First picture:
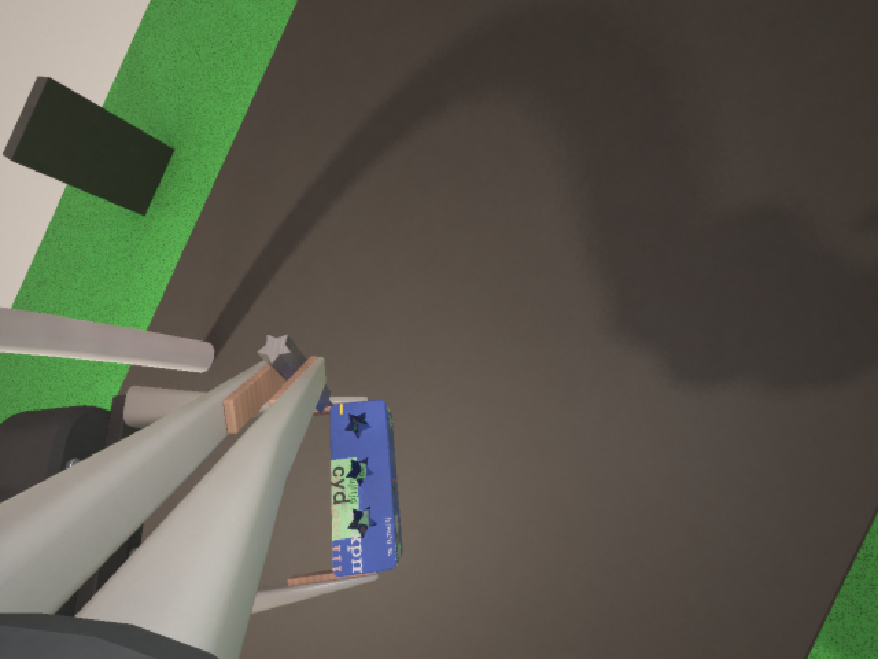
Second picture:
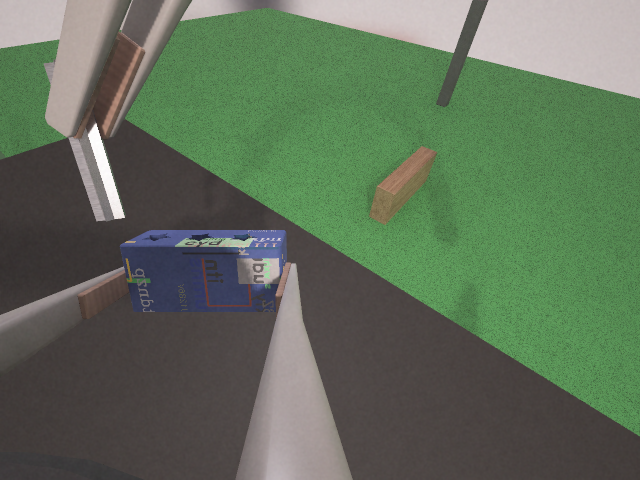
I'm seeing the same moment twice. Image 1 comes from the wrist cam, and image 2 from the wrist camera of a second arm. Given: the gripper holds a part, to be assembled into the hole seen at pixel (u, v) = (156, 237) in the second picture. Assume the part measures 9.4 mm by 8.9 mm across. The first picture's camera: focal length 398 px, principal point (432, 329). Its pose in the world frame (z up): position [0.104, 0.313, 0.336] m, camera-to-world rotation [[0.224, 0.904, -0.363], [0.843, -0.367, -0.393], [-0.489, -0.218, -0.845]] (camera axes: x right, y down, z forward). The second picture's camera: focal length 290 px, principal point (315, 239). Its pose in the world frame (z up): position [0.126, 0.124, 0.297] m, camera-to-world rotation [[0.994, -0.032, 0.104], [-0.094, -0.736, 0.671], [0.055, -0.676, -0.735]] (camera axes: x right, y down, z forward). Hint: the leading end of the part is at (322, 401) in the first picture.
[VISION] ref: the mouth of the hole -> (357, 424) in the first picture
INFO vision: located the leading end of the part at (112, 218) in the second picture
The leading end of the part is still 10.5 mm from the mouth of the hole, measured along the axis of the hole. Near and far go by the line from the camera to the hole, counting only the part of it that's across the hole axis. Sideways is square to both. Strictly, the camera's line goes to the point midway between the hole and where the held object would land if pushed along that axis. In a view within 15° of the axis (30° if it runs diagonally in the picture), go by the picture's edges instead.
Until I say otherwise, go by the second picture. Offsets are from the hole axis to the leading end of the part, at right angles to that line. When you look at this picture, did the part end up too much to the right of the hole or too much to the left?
left
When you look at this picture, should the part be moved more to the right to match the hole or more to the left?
right
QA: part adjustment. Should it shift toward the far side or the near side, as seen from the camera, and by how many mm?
Far side, 5.0 mm
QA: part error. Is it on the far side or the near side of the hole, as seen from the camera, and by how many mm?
Near side, 5.0 mm
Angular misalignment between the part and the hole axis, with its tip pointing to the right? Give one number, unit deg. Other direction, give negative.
4.9
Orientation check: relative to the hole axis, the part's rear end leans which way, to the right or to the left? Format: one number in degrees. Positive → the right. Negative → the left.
-4.9
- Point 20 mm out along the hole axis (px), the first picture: (347, 415)
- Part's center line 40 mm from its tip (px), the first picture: (287, 361)
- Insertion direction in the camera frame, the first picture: [0.00, 0.37, 0.93]
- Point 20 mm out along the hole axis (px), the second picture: (148, 188)
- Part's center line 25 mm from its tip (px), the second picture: (89, 146)
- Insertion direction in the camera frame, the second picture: [0.00, 0.95, 0.30]
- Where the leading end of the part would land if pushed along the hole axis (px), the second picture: (118, 245)
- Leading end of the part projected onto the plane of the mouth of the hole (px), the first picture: (329, 406)
